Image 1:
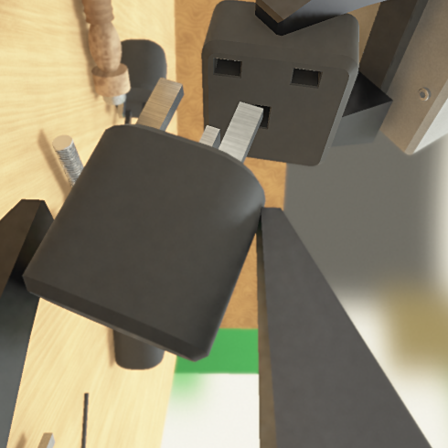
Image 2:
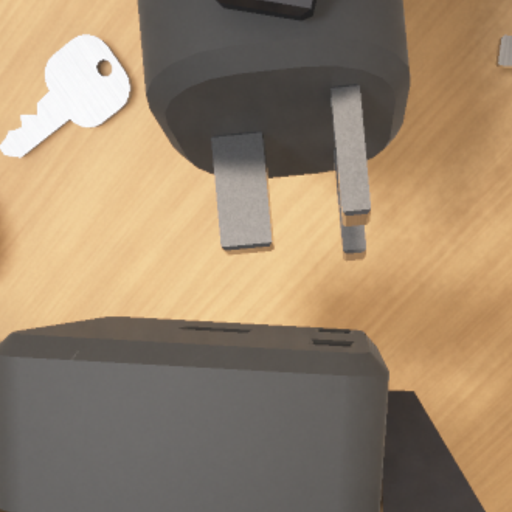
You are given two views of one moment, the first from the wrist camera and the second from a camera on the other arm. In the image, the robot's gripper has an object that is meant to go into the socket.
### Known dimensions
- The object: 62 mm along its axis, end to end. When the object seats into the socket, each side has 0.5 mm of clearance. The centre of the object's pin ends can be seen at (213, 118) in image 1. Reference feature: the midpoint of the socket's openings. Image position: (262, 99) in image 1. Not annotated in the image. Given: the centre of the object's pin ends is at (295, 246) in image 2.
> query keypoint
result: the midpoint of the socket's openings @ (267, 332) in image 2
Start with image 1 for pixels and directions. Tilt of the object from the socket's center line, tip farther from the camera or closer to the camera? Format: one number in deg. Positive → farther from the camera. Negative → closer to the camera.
-10
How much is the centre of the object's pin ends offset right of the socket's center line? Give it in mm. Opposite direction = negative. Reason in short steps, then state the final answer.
Tip at (213, 118), socket at (262, 99)
Gap along the axis ≈ 12.8 mm
Pushed straight in, it lands at (221, 86)
Its miss has a component of 43.2 px left
Scale that way ≈ 3.37 px/mm
Offset = 43.2 / 3.37 = 12.8 mm
Answer: -12.8
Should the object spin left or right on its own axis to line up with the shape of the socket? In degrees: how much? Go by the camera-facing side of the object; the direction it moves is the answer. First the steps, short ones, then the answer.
Across its tip, its midline runs from (167, 104) to (261, 133)
Matched to the socket, that would run from (167, 104) to (261, 133)
So it's rolled about 0°
Answer: 0°
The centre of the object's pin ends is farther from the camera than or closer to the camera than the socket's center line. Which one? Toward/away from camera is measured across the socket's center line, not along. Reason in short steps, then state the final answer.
Image 1: tip at (213, 118), socket at (262, 99)
Image 2: tip at (295, 246), socket at (267, 332)
Let g be the gap along the axis, d the offset away from image 1's camera, and s the offset to the right in image 1
s ≈ -12.8 mm
In image 1 it looks 7.1 mm out along the axis: 0.69 g + 0.73 d + 0.05 s = 7.1
In image 2 it looks 13.7 mm out along the axis: 1.0 g + 0.02 d - 0.08 s = 13.7
Solving: g = 12.7 mm, d = -1.4 mm
Answer: closer
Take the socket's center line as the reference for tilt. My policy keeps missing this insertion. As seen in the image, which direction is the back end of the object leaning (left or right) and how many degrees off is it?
Left, 11 degrees
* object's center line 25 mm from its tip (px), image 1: (178, 193)
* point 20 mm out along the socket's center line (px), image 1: (253, 150)
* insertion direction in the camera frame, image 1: [0.17, -0.86, 0.48]
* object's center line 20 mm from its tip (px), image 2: (284, 120)
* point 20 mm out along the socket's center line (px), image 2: (273, 187)
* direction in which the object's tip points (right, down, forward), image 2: [0.09, 1.00, -0.01]
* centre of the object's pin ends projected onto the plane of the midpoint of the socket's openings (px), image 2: (292, 327)
